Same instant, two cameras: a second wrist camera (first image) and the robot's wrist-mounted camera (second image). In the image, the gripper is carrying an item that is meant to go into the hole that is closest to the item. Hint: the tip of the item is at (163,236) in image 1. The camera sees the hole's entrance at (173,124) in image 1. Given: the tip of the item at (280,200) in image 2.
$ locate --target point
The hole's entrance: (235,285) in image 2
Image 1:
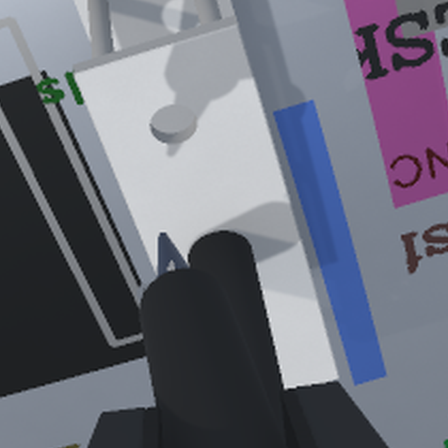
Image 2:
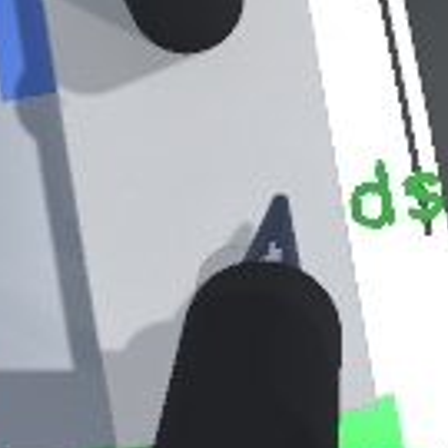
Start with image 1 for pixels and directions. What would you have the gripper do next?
Tilt the item's tail end 3° to the left and 22° further from the camera, pivoting on its tip. Shift the item 6 mm to the right and 10 mm nearer to the camera. Then guide it straight in.
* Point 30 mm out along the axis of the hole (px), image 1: (189,210)
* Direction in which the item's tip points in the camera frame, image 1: [-0.06, -0.31, 0.95]
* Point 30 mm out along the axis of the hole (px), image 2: (229,282)
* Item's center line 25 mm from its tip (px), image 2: (270,274)
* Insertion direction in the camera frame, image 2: [0.03, 0.06, 1.00]
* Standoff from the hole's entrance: 25 mm
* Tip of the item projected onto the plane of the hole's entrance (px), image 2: (279,211)
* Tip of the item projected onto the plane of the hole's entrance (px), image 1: (152,164)
